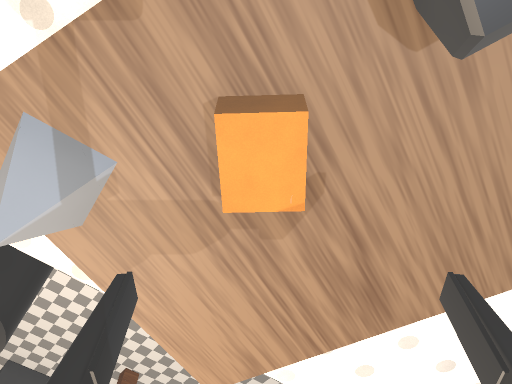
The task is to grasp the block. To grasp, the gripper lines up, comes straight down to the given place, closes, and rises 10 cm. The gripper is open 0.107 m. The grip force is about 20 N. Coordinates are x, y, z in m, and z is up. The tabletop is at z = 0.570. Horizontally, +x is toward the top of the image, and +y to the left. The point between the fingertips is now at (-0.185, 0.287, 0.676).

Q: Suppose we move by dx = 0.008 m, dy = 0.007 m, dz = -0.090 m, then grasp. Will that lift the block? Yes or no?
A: Yes
